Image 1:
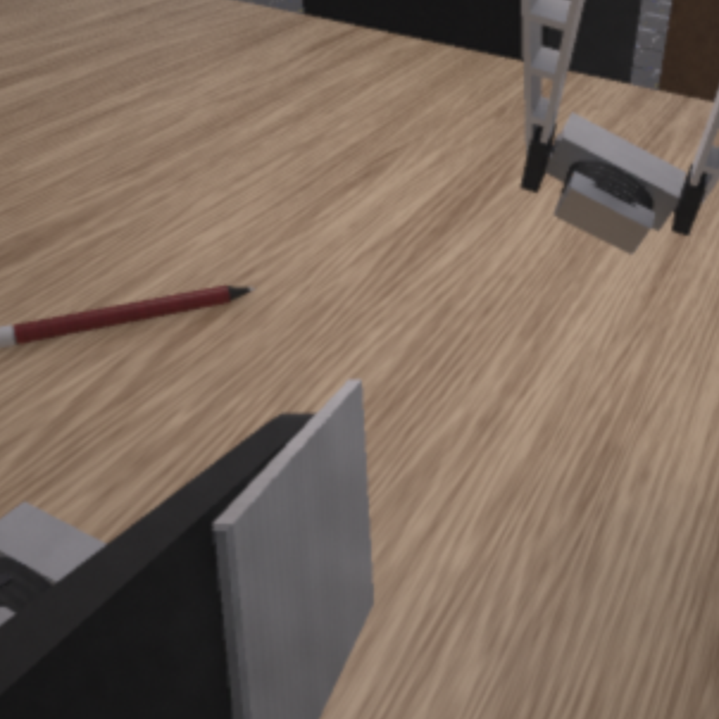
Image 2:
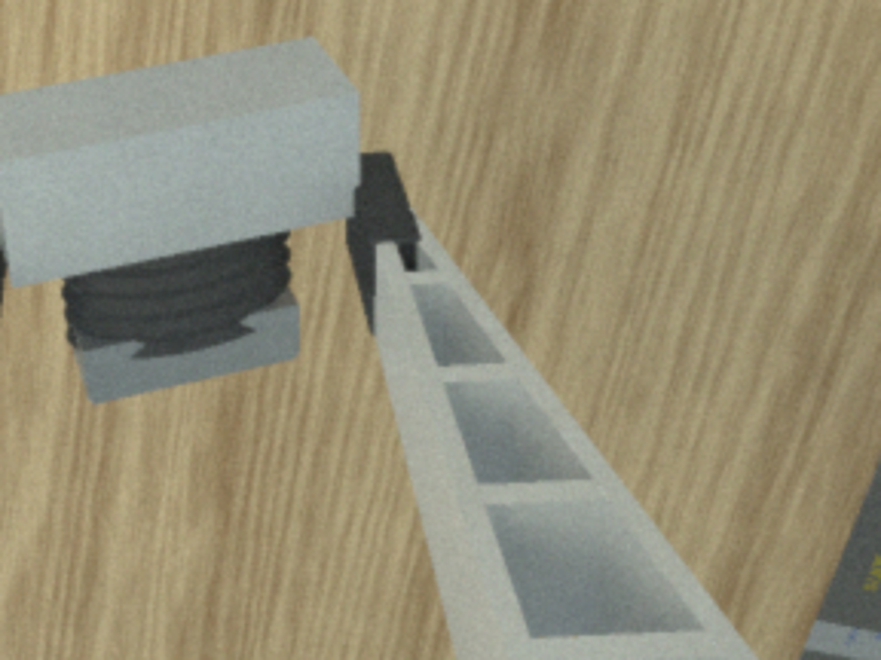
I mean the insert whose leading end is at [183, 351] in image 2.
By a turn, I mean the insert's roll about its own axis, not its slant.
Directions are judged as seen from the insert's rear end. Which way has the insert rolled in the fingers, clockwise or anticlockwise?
anticlockwise
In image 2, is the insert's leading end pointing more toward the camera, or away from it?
away
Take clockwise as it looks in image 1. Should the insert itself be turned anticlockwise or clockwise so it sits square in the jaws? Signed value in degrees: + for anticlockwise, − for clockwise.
13
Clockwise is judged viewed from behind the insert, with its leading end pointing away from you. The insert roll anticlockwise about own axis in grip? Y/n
yes
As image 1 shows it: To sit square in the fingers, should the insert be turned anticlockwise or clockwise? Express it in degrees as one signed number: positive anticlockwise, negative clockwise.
13
